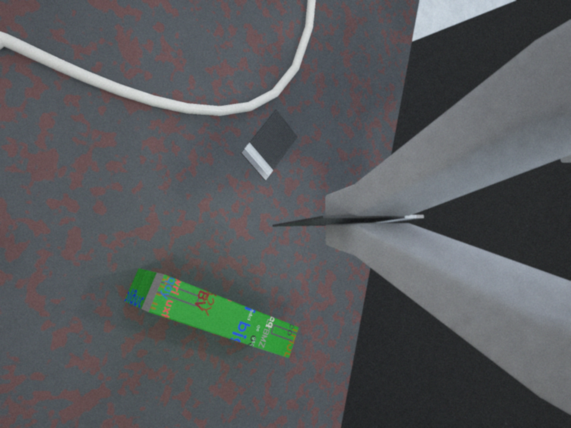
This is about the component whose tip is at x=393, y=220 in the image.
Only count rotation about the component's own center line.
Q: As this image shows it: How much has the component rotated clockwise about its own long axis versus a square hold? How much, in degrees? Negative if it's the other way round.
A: -6
